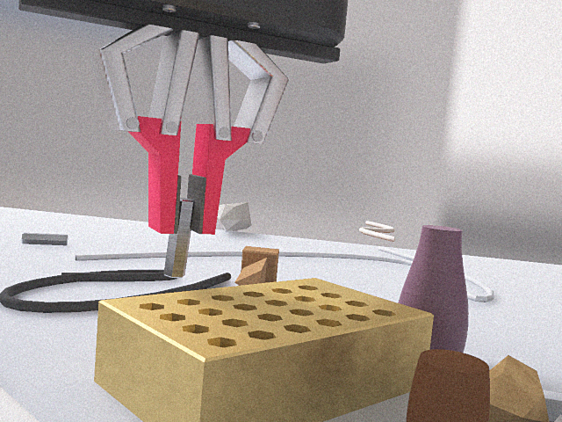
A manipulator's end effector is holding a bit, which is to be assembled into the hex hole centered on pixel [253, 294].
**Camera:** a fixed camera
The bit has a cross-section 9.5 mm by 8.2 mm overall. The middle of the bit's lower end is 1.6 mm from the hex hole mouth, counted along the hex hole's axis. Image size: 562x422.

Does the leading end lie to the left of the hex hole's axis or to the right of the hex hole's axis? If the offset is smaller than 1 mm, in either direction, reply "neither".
Left
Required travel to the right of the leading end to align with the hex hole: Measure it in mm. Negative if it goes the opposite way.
33.2
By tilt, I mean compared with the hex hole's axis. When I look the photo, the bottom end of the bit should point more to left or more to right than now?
right
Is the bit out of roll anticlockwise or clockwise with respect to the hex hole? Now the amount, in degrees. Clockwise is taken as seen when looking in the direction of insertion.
14 degrees clockwise
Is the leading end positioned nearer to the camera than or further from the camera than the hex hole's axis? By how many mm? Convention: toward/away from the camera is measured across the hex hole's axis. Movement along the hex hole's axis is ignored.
17.1 mm further
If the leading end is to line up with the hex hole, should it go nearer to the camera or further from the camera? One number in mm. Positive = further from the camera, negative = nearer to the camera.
-17.1
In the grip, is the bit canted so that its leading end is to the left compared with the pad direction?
Yes
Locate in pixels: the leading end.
(174, 275)
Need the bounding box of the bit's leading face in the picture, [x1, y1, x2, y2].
[165, 273, 183, 278]
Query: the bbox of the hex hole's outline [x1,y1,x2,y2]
[242, 291, 264, 297]
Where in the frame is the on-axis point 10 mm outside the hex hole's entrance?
(255, 269)
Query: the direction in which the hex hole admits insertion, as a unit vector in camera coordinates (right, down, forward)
[-0.09, 0.99, 0.10]
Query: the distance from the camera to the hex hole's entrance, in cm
23.8 cm
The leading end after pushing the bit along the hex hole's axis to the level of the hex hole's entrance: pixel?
(173, 279)
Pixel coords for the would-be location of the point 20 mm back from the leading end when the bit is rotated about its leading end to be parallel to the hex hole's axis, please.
(177, 229)
